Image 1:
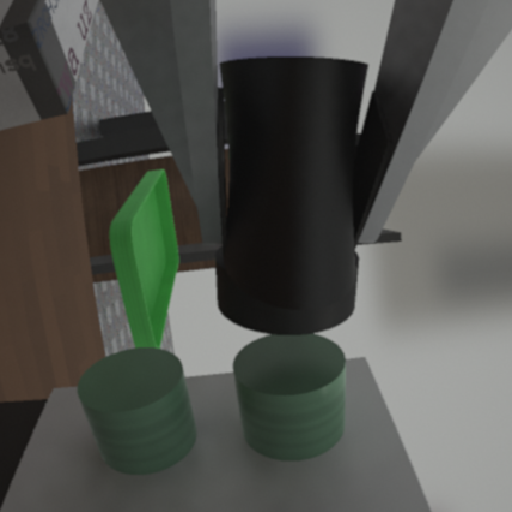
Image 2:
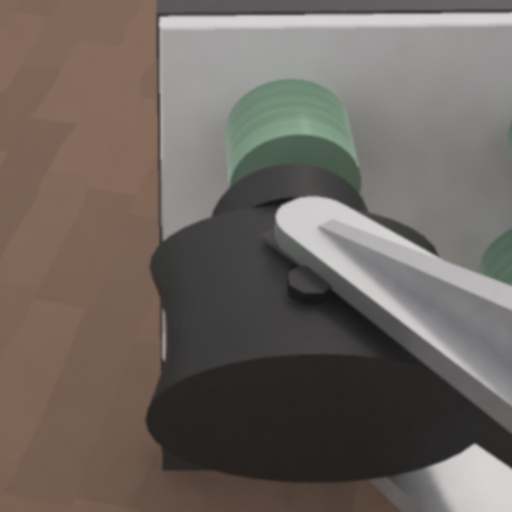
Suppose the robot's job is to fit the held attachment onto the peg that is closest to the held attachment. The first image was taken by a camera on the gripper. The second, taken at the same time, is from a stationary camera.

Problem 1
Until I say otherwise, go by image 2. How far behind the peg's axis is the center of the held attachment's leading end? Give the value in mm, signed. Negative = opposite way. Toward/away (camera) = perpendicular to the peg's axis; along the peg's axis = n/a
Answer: -1

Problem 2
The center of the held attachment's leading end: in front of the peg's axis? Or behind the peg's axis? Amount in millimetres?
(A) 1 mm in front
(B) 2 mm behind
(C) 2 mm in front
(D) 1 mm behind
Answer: A

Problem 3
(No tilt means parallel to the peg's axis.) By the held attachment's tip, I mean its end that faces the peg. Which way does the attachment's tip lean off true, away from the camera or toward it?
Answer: Away

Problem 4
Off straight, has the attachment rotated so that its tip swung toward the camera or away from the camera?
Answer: Away from the camera
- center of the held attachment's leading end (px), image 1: (286, 301)
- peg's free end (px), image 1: (288, 360)
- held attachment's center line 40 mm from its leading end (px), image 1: (289, 102)
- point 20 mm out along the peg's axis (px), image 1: (282, 275)
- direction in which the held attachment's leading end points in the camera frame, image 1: [-0.01, 0.89, 0.46]
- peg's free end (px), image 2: (295, 188)
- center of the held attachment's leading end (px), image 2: (288, 231)
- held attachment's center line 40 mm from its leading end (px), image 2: (311, 386)
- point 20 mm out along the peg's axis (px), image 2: (305, 259)
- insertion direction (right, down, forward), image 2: [0.02, -0.61, 0.79]
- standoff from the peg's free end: 13 mm
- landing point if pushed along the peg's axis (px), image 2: (282, 185)
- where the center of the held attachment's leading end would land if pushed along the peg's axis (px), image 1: (289, 354)

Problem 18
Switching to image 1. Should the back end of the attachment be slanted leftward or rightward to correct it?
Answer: It should be slanted leftward.
